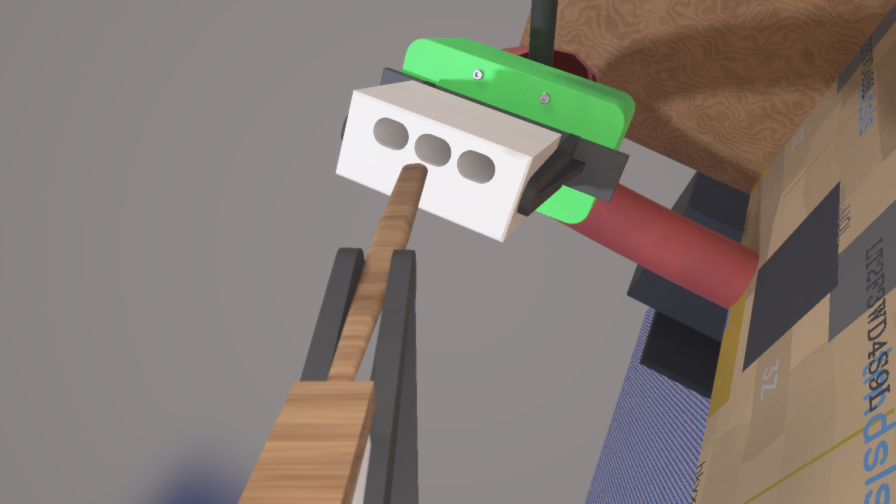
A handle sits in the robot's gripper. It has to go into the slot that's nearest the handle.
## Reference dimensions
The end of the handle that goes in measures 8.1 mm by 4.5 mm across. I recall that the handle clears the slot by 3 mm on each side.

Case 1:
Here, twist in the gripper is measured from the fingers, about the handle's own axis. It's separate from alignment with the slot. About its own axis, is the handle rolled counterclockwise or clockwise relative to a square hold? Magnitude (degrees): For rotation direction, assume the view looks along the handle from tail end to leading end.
counterclockwise, 3°
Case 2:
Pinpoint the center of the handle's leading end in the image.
(416, 167)
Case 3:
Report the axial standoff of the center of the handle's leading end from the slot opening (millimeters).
27.7 mm
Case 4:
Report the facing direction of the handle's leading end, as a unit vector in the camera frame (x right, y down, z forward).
[0.05, -0.40, 0.92]
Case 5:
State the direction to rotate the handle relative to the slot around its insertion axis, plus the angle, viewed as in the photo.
clockwise, 18°
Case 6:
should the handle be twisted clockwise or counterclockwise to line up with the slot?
clockwise
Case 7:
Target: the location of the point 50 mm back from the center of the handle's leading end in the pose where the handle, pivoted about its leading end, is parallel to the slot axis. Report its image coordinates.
(333, 208)
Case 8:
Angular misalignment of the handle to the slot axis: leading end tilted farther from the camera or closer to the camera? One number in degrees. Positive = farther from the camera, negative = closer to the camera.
+14
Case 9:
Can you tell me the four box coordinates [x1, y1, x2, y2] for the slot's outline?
[414, 133, 451, 166]
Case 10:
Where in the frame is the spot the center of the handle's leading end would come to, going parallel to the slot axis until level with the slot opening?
(447, 152)
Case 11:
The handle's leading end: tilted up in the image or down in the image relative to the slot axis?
up
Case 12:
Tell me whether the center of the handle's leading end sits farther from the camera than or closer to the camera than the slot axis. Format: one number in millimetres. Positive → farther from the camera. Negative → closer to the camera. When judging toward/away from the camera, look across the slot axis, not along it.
-4.6
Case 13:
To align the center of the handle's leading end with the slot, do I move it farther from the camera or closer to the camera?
farther
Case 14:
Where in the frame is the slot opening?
(432, 150)
